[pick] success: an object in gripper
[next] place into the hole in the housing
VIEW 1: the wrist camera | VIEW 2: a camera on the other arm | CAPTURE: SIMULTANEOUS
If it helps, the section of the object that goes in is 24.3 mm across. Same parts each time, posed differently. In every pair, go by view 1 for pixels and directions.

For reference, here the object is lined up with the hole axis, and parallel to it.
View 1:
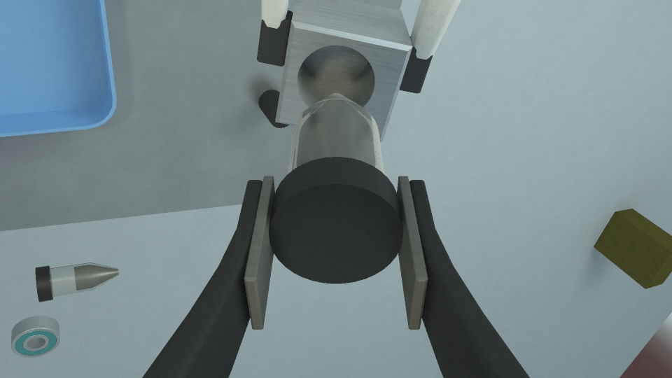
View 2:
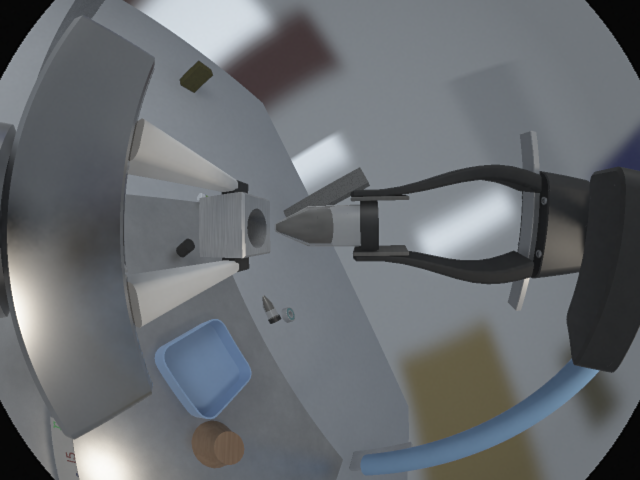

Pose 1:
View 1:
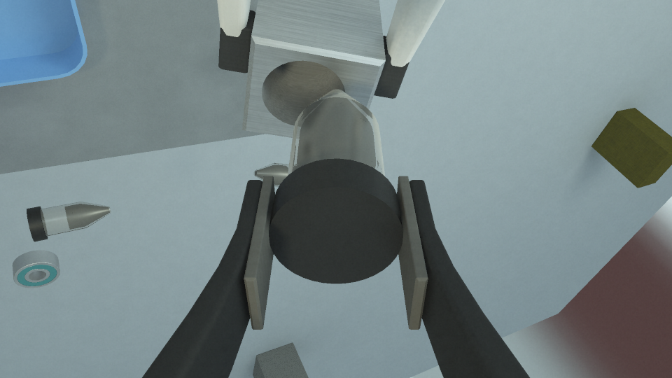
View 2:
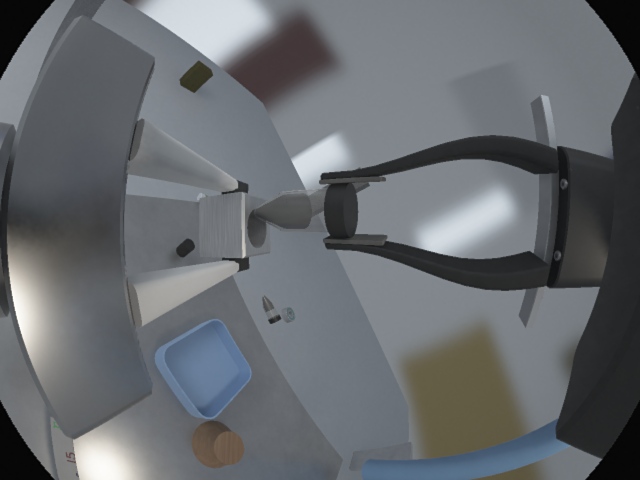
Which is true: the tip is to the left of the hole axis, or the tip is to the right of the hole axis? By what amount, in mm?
Right, 10.4 mm
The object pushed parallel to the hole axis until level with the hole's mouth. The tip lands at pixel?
(336, 96)
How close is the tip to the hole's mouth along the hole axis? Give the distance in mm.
0.7 mm

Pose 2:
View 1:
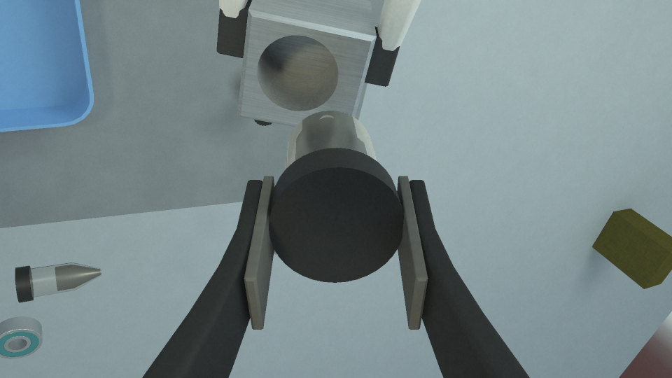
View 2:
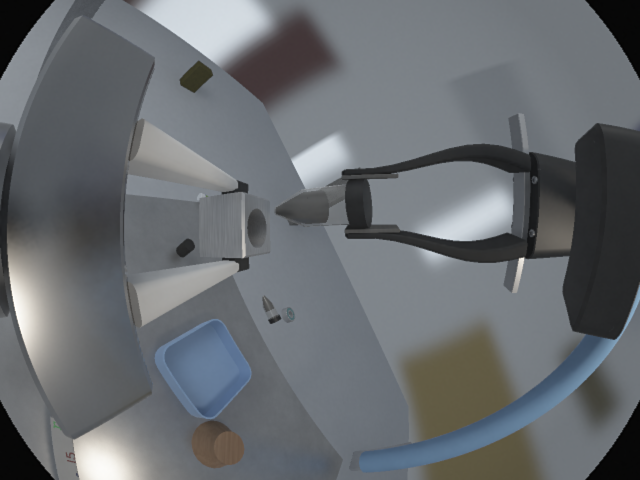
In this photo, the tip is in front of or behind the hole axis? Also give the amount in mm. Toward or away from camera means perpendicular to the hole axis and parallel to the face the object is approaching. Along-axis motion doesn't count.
Behind, 11.8 mm
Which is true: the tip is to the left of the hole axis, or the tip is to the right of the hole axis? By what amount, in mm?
Right, 10.7 mm
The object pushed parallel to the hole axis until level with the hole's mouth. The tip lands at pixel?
(327, 110)
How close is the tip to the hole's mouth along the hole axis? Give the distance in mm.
9.2 mm

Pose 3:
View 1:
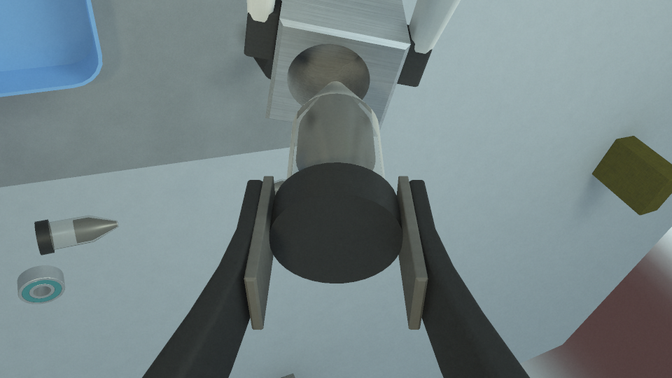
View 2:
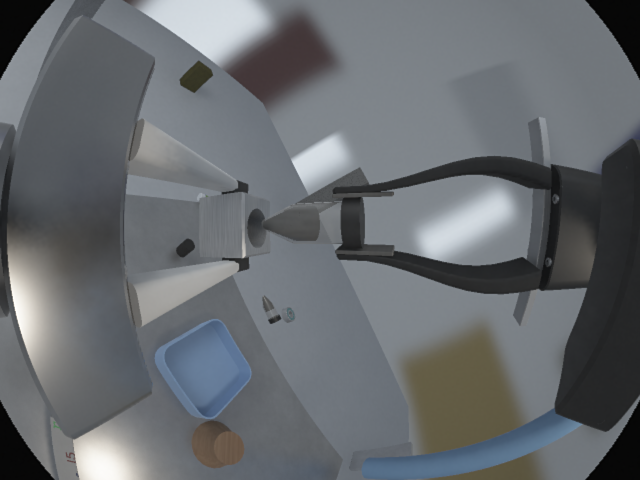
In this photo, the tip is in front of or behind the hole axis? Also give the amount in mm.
In front, 0.3 mm
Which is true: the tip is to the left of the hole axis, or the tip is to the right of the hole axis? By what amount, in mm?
Right, 2.2 mm
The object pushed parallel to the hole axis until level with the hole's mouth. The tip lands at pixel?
(335, 80)
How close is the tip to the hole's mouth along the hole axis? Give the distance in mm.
5.1 mm
